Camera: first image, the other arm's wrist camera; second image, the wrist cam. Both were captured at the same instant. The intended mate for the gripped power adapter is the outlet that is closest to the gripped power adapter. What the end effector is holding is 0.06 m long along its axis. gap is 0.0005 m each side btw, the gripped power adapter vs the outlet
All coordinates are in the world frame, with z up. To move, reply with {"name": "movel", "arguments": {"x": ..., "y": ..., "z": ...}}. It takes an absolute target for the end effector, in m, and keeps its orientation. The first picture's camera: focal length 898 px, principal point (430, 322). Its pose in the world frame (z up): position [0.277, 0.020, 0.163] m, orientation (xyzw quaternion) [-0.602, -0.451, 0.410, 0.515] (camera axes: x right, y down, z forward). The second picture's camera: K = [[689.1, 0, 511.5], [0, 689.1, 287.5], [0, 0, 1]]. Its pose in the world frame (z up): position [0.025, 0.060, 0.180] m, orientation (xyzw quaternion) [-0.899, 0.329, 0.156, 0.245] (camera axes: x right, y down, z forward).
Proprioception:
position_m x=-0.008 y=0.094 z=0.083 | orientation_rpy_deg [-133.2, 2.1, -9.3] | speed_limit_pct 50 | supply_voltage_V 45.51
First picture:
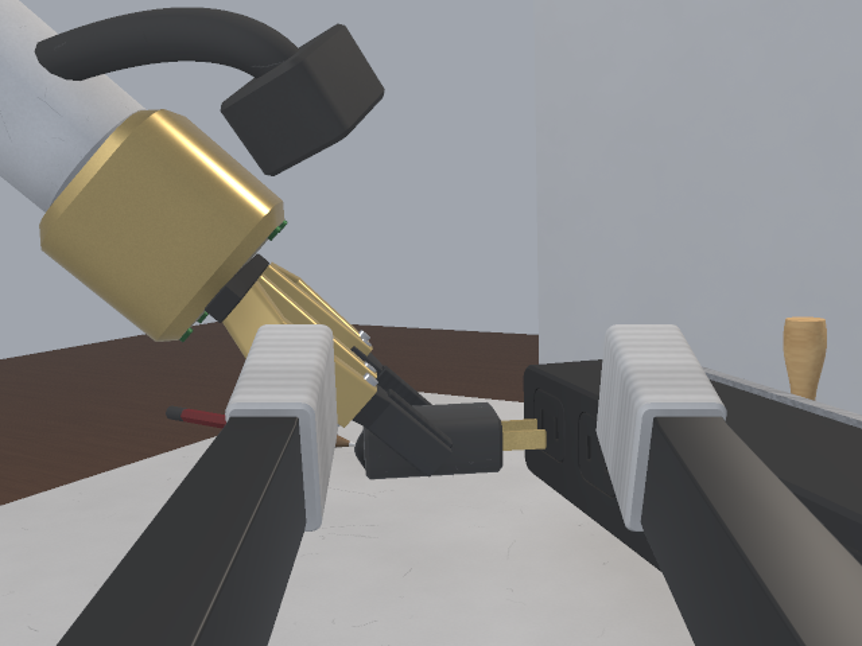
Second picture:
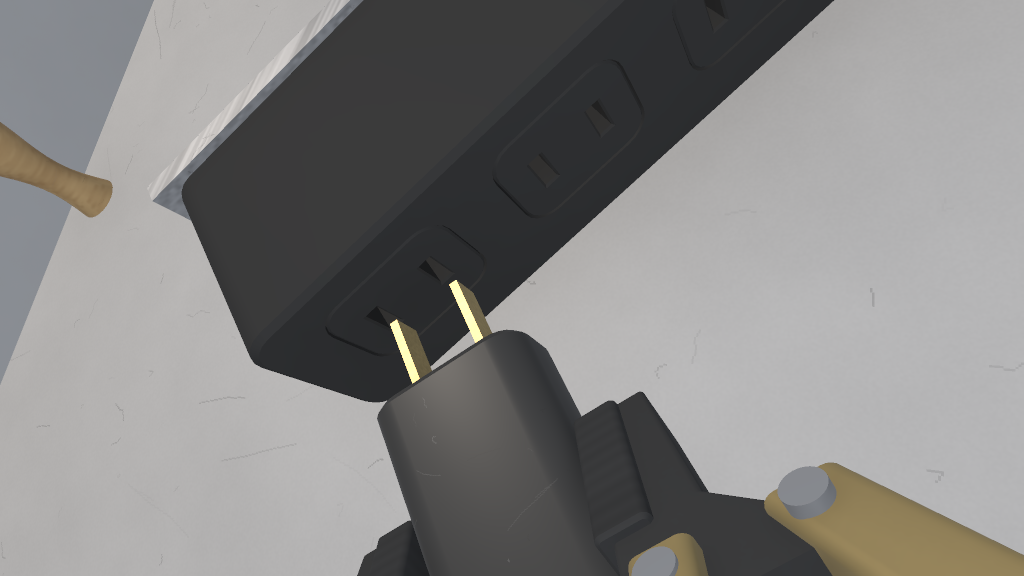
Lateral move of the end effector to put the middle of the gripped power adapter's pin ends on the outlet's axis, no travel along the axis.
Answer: {"name": "movel", "arguments": {"x": -0.009, "y": 0.094, "z": 0.085}}

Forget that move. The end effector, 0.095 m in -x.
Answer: {"name": "movel", "arguments": {"x": -0.103, "y": 0.094, "z": 0.083}}
